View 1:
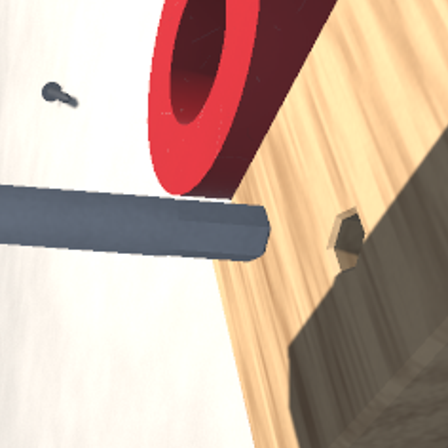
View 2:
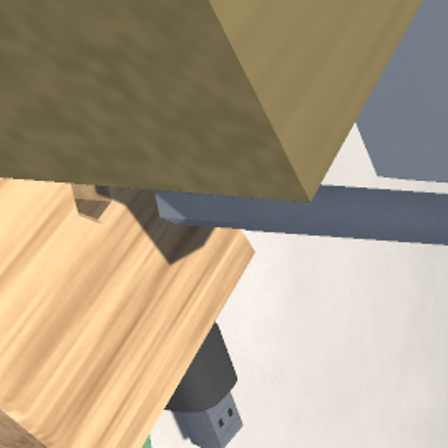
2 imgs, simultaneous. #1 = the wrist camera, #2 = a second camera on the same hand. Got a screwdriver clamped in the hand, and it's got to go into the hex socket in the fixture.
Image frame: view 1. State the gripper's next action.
It's lined up and straight, so push it straight in.
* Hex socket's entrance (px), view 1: x=344, y=241
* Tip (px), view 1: x=259, y=234
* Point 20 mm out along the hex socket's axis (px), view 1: x=161, y=227
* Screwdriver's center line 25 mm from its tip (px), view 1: x=30, y=216
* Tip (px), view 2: x=169, y=199
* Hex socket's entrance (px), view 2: x=95, y=193
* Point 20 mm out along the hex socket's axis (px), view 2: x=254, y=206
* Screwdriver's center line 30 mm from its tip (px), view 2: x=407, y=216
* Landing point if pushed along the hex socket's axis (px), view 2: x=95, y=193
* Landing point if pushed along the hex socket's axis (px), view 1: x=345, y=241
